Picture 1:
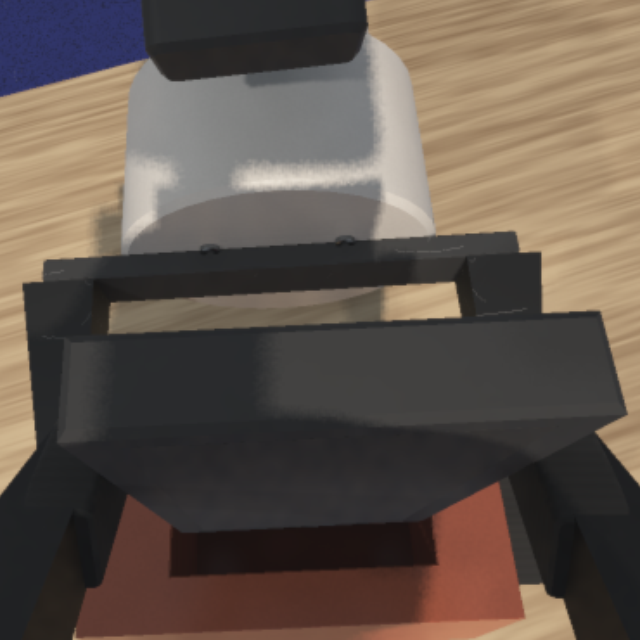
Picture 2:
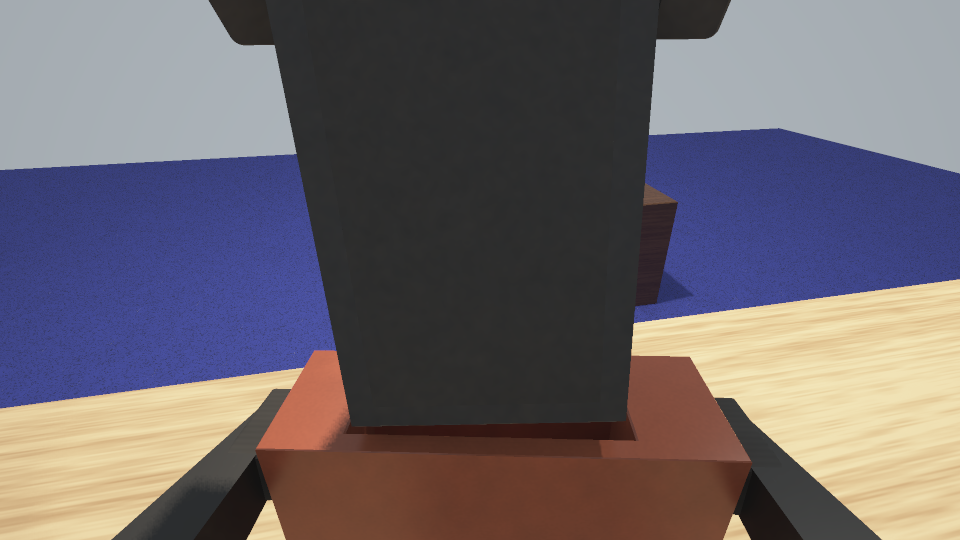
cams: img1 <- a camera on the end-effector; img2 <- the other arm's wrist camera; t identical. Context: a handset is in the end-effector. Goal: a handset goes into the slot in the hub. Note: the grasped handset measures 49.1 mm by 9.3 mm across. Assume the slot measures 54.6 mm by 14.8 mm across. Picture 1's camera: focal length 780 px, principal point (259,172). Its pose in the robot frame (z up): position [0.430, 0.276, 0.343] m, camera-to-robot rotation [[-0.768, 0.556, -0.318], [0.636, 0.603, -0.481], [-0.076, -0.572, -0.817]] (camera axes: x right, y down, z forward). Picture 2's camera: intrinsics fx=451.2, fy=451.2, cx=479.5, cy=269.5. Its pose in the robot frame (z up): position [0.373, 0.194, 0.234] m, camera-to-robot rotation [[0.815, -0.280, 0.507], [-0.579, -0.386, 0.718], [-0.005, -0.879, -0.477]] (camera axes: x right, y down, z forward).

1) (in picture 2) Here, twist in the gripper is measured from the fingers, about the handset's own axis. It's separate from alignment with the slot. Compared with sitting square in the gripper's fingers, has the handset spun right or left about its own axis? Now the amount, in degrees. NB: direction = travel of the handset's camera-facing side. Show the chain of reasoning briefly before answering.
Across its tip, its midline runs from (364,413) to (614,407)
Square in the fingers, that would run from (366,407) to (616,413)
So it's rolled about 4° right
=> 4° right
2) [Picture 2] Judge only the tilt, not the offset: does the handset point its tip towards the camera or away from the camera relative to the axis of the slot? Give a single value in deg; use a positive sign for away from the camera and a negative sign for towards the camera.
-6
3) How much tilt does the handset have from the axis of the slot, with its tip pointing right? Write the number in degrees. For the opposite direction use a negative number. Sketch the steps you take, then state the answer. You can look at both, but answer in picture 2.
Tip at (487,410)
50 mm back along its center line: (470,136)
If it were straight, that would be at (485,140)
The difference has a component of 15.8 px left
At about 6.99 px/mm, that's 15.8 / 6.99 = 2.3 mm
Its rear end leans asin(2.3 / 50) = 3° that way, so its tip points right
=> 3
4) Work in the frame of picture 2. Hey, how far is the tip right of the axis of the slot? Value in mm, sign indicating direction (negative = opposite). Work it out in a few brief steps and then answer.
Tip at (487,410), slot at (489,407)
Gap along the axis ≈ 3.7 mm
Pushed straight in, it lands at (487,424)
Its miss has a component of 2.5 px left
Scale that way ≈ 5.07 px/mm
Offset = 2.5 / 5.07 = 0.5 mm
=> -0.5
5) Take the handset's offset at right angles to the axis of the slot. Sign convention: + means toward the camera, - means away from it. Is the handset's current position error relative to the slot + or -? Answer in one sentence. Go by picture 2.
The error is +.
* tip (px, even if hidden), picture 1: (300,502)
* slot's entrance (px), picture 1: (300,530)
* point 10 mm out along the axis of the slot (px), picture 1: (299,521)
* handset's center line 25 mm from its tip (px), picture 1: (304,488)
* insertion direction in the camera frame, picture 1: [0.07, 0.56, 0.83]
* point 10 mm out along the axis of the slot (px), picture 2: (489,368)
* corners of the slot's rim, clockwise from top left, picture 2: (366,379), (618,384), (636,439), (345,432)
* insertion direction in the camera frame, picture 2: [0.01, 0.89, 0.46]
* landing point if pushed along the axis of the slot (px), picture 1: (301,506)
